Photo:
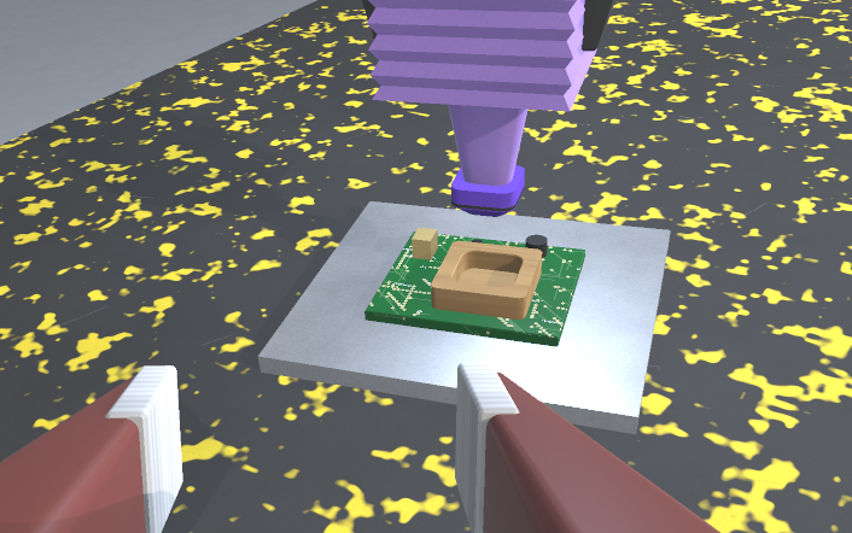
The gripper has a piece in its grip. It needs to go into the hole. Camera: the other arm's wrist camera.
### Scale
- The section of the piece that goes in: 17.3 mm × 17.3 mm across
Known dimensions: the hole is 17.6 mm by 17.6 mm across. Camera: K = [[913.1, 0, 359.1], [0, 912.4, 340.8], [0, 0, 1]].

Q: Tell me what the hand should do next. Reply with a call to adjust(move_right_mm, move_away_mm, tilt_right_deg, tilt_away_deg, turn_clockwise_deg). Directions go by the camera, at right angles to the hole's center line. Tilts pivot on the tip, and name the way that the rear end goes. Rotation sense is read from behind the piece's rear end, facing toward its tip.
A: adjust(0.0, 0.0, 0, 0, 0)

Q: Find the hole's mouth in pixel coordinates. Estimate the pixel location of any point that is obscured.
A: (487, 267)

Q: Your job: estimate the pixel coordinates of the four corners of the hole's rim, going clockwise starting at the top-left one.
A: (465, 249), (524, 255), (511, 288), (449, 280)

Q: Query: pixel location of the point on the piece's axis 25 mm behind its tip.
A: (488, 120)

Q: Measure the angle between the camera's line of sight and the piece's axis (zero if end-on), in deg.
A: 62 degrees

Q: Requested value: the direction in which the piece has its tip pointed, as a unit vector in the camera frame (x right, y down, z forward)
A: [0.08, 0.81, 0.58]

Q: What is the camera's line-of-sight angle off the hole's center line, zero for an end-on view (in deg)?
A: 59 degrees

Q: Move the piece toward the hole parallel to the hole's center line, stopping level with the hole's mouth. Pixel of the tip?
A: (487, 267)

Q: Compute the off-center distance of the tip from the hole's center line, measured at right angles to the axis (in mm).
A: 0.0 mm
